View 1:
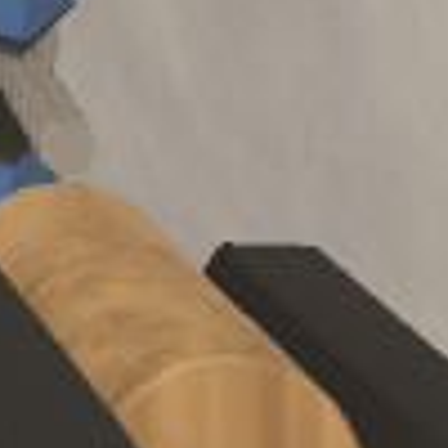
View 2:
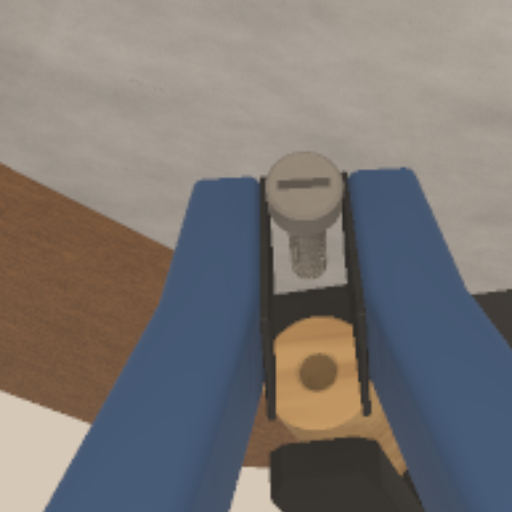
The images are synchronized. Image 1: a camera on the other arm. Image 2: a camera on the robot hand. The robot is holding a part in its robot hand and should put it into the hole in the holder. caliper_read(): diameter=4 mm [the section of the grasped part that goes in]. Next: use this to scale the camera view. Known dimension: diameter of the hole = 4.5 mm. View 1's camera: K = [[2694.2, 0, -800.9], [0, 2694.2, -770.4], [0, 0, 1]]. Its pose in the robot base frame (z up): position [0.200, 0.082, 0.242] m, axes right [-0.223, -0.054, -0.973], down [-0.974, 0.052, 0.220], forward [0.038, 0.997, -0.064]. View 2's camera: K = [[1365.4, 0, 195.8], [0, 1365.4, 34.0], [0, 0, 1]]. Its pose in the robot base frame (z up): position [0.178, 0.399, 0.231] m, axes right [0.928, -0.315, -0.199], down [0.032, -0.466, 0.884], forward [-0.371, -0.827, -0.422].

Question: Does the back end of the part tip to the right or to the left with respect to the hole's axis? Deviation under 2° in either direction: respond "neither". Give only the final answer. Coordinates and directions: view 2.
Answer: Right
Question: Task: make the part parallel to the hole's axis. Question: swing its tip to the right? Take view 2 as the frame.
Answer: Yes
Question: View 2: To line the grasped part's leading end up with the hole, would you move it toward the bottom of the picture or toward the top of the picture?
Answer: Down
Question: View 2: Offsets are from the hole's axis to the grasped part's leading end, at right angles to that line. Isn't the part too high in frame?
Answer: Yes
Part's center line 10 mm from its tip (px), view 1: (26,77)
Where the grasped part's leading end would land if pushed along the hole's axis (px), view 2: (343,322)
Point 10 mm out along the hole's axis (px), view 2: (296,341)
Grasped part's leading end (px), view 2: (309,264)
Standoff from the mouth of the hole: 1.74 cm
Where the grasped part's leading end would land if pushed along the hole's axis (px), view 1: (157,238)
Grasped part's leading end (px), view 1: (68,149)
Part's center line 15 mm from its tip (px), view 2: (305,201)
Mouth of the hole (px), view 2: (317,370)
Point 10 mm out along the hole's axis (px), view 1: (15,239)
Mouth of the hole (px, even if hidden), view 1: (63,295)
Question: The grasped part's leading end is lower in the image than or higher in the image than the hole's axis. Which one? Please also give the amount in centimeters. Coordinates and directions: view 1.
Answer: Higher, 0.34 cm
